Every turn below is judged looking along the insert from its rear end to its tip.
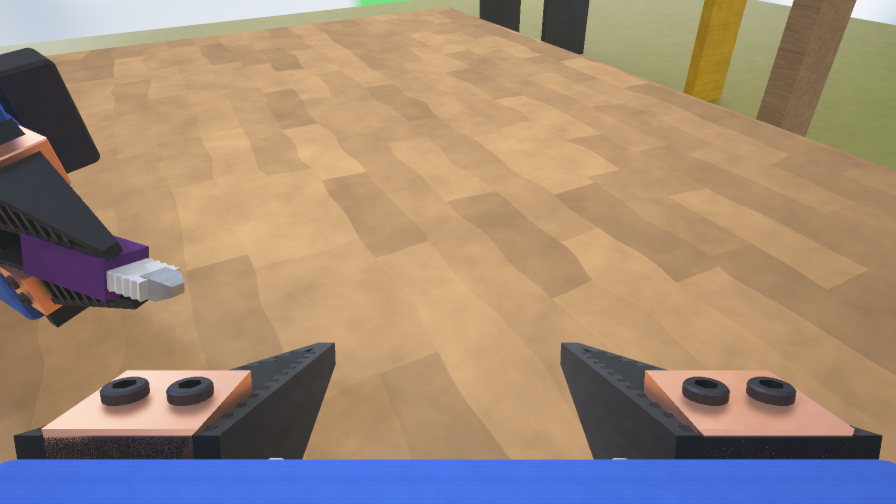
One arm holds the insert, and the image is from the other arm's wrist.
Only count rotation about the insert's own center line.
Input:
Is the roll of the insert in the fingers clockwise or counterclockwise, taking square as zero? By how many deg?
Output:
counterclockwise, 24 degrees

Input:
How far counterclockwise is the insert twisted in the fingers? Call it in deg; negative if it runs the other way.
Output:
24
